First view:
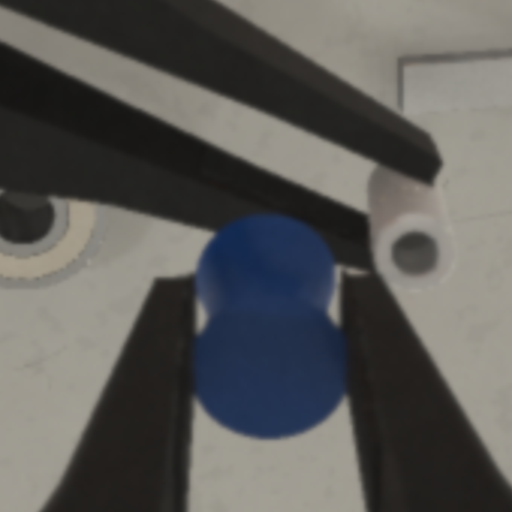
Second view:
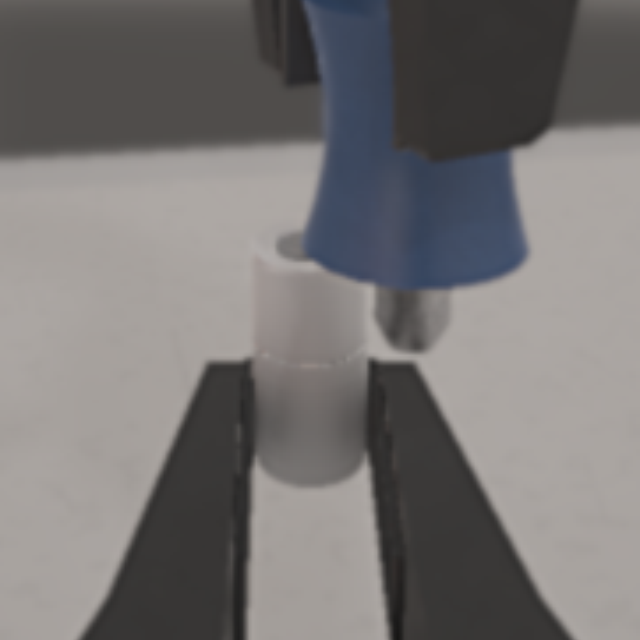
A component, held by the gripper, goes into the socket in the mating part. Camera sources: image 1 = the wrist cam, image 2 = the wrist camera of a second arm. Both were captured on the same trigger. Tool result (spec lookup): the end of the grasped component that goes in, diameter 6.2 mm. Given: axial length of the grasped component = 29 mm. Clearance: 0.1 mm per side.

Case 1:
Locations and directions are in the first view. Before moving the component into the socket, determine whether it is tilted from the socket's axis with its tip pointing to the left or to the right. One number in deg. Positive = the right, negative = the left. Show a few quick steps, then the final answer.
Tip at [264, 247]
20 mm back along its center line: [268, 326]
If it were straight, that would be at [255, 317]
The difference has a component of 12.5 px to the right
At about 8.46 px/mm, that's 12.5 / 8.46 = 1.5 mm
Its tail end leans asin(1.5 / 20) = 4° that way, so its tip points to the left
=> -4
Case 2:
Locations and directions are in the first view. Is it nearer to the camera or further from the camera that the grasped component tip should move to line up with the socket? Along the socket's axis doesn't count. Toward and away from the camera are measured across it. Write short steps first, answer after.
The first view: tip at [264, 247], socket at [415, 254]
The second view: tip at [411, 342], socket at [308, 244]
Let g be the gap along the axis, d the offset away from the first view's camera, and s the offset to the right in the first view
s ≈ -20.3 mm
In the first view it looks -4.1 mm out along the axis: 0.42 g + 0.9 d + 0.14 s = -4.1
In the second view it looks -8.0 mm out along the axis: 0.88 g + 0.23 d + 0.41 s = -8.0
Solving: g = 0.8 mm, d = -1.8 mm
=> further
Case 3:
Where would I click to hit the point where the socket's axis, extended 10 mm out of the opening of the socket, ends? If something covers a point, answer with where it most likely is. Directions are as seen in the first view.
[421, 287]
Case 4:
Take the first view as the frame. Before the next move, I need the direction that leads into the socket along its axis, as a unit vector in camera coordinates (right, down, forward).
[0.06, -0.21, 0.98]
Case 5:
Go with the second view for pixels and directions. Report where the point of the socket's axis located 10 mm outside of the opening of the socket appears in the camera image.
[307, 147]
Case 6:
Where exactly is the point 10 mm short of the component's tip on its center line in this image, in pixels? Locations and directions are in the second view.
[414, 227]
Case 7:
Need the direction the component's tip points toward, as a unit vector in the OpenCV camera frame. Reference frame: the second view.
[0.00, 0.96, 0.27]
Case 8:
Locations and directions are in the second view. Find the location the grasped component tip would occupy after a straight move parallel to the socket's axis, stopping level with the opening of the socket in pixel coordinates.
[411, 352]
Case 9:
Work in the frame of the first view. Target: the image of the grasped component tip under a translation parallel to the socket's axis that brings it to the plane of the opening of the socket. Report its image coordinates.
[264, 244]
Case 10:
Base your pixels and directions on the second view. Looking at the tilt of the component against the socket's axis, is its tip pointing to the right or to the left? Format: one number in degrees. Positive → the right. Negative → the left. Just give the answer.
-1
